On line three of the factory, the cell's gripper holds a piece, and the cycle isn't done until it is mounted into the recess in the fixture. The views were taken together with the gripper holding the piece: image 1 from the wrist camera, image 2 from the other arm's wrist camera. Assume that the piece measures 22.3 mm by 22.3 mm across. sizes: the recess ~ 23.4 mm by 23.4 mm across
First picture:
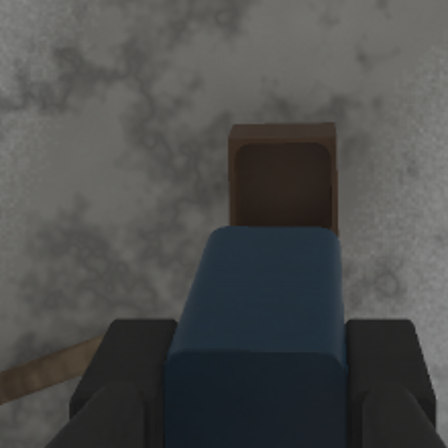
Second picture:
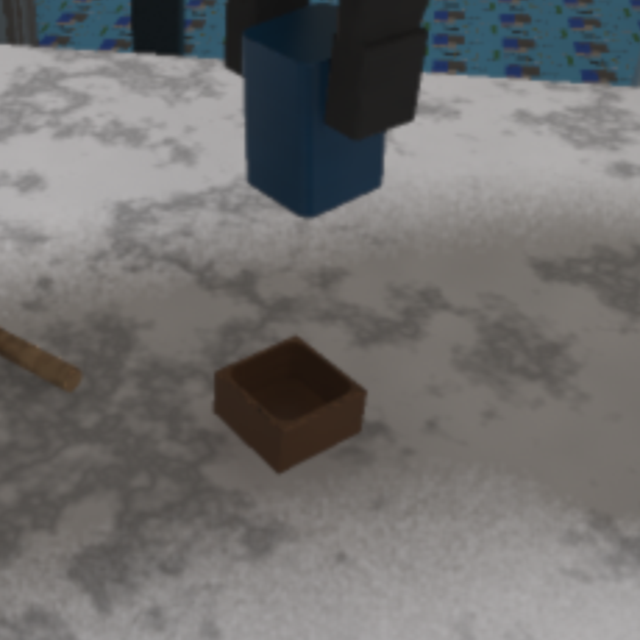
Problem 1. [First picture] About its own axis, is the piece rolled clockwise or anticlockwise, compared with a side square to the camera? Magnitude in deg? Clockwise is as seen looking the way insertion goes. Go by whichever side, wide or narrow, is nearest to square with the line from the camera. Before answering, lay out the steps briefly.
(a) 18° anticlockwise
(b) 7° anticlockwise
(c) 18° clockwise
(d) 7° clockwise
Across its tip, its midline runs from (206, 290) to (340, 291)
Square to the camera, that would run from (207, 282) to (340, 300)
So it's rolled about 7° anticlockwise
=> b

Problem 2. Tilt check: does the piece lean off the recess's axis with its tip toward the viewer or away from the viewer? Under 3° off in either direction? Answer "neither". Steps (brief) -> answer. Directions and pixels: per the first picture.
If it were straight, the piece would be seen about 24° from end-on
It's seen about 29° from end-on
Its rear end leans 29 - 24 = 5° away from the viewer, so its tip points toward the viewer
=> toward

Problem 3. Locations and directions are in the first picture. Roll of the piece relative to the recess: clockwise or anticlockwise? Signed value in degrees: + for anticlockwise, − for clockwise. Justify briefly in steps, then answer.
Across its tip, its midline runs from (206, 290) to (340, 291)
Matched to the recess, that would run from (206, 291) to (340, 290)
So it's rolled about 1° clockwise
=> -1
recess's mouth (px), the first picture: (283, 191)
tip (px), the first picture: (273, 291)
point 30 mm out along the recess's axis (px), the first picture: (278, 238)
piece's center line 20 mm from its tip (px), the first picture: (263, 366)
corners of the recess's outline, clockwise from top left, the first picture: (234, 143), (330, 142), (332, 238), (235, 240)
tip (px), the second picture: (313, 181)
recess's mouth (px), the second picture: (289, 379)
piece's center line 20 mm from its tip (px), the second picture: (314, 97)
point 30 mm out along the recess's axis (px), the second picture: (299, 281)
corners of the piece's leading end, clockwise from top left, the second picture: (239, 179), (319, 145), (389, 184), (306, 222)
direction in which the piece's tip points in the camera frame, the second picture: [0.13, 0.78, 0.61]
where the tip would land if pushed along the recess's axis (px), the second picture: (293, 378)
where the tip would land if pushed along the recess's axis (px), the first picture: (283, 186)

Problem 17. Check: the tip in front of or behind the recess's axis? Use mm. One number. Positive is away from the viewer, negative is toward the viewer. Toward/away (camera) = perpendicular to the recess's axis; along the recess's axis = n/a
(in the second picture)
0.6

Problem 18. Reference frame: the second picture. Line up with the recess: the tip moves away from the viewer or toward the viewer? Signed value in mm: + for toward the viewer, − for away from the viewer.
0.6

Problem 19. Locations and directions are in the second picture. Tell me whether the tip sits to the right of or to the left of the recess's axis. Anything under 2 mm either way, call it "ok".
ok

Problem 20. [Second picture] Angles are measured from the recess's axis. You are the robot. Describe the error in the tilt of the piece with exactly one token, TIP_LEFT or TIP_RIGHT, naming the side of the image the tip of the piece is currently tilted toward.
TIP_RIGHT

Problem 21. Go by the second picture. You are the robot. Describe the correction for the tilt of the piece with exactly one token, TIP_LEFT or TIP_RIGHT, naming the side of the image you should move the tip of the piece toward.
TIP_LEFT

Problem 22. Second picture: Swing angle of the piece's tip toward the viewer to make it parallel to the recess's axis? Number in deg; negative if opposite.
2

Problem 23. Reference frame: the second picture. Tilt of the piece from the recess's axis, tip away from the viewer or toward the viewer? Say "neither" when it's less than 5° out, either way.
neither
